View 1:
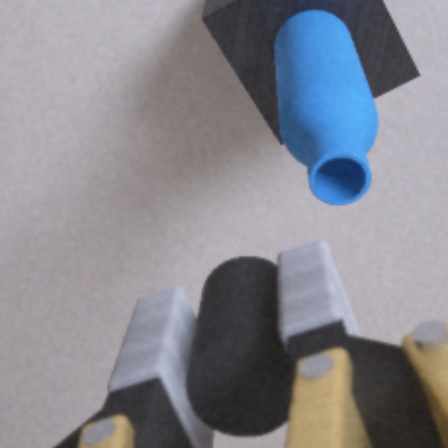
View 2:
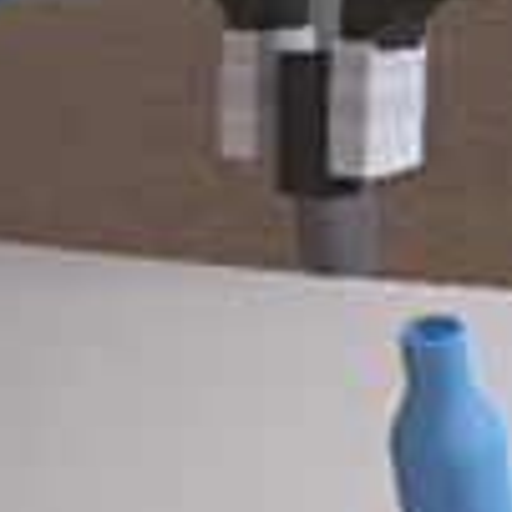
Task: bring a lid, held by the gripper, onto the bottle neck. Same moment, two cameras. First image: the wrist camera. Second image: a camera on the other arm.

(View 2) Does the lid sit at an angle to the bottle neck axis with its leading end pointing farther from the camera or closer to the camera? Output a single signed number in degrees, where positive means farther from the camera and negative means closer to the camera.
-7.2
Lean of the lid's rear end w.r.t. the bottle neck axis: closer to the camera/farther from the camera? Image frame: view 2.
farther
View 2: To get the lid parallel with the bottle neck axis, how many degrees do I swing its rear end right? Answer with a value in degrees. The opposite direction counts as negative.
-8.7
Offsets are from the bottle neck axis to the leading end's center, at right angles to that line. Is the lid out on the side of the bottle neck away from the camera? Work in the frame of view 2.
Yes
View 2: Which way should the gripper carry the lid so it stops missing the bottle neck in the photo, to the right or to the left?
It should carry it to the right.
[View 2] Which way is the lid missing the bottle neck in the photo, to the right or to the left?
It's missing it to the left.
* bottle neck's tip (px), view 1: (340, 179)
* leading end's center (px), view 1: (248, 298)
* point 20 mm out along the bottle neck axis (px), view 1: (350, 229)
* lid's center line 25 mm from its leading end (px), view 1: (244, 372)
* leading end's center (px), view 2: (319, 189)
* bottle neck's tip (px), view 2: (431, 328)
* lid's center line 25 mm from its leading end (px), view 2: (322, 73)
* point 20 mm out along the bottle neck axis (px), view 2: (420, 243)
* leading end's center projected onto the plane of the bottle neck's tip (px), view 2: (338, 315)
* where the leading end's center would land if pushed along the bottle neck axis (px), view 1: (249, 214)
